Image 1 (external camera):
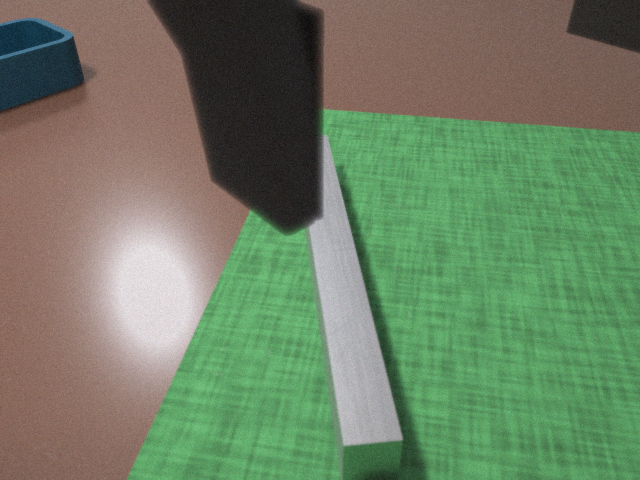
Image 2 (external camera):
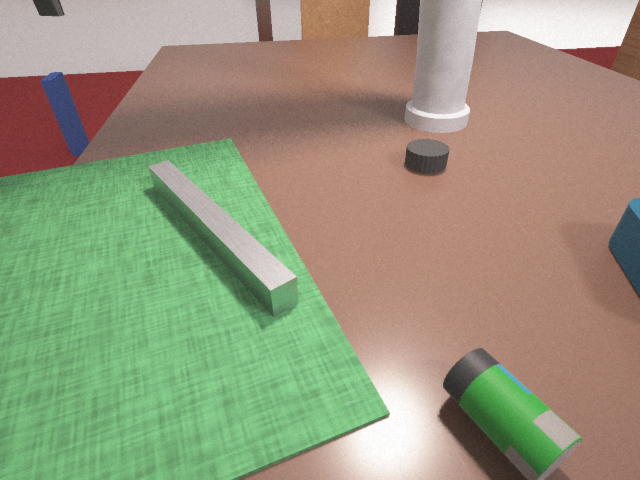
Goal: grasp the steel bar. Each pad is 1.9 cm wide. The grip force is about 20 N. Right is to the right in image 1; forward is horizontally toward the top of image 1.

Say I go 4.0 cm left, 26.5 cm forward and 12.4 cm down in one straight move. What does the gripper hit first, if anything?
Nothing
